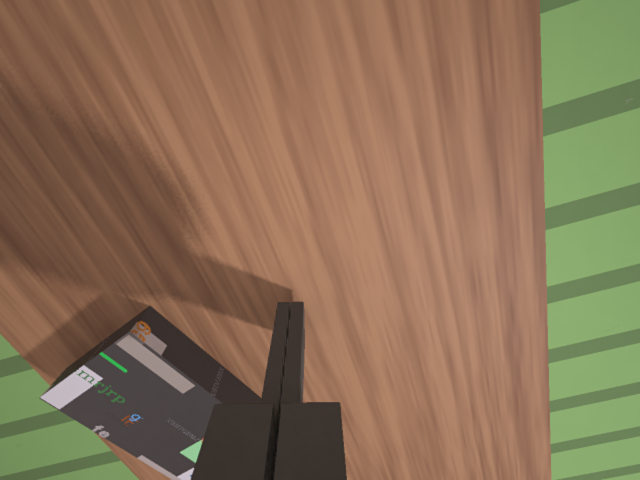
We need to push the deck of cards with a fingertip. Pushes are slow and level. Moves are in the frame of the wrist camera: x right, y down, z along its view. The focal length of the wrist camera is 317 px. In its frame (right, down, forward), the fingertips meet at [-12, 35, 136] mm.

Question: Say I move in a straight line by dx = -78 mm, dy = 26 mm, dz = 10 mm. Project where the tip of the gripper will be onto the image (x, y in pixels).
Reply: [124, 371]

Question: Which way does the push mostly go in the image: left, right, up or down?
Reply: left

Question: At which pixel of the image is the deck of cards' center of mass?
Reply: [168, 404]

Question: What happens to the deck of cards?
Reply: It slides, and turns counterclockwise by about 40° (seen from above).
